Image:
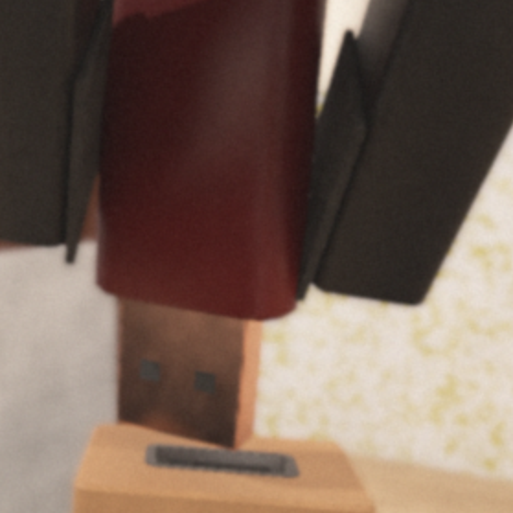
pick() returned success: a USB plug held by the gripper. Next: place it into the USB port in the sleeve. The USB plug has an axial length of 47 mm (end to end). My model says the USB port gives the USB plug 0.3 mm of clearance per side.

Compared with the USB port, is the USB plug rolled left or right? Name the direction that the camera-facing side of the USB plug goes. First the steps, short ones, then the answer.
Across its tip, its midline runs from (126, 414) to (245, 444)
Matched to the USB port, that would run from (118, 424) to (250, 433)
So it's rolled about 24° left
So: left
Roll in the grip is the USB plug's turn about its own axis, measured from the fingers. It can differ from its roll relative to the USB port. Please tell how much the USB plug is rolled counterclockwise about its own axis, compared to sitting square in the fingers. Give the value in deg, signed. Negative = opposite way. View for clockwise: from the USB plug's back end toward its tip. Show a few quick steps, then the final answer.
Across its tip, its midline runs from (126, 414) to (245, 444)
Square in the fingers, that would run from (117, 424) to (250, 433)
So it's rolled about 25° clockwise
So: -25
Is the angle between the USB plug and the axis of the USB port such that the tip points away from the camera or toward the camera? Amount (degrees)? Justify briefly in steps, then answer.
If it were straight, the USB plug would be seen about 73° from end-on
It's seen about 68° from end-on
Its back end leans 73 - 68 = 5° toward the camera, so its tip points away from the camera
So: away, 5 degrees
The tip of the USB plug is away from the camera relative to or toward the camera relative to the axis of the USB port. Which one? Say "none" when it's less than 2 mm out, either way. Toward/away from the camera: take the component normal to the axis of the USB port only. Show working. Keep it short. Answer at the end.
Tip at (183, 428), USB port at (221, 460)
Gap along the axis ≈ 3.6 mm
Pushed straight in, it lands at (181, 466)
Its miss has a component of 9.9 px toward the camera
Scale that way ≈ 3.6 px/mm
Offset = 9.9 / 3.6 = 2.8 mm
So: toward
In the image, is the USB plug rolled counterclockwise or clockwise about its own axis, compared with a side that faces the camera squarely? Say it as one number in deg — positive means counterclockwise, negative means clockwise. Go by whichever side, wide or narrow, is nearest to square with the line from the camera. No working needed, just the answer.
-24
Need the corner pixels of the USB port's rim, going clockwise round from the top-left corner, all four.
(155, 446), (285, 456), (291, 475), (153, 464)
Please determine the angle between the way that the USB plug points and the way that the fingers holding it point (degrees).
32 degrees
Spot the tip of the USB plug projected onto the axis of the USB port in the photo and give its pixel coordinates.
(224, 423)
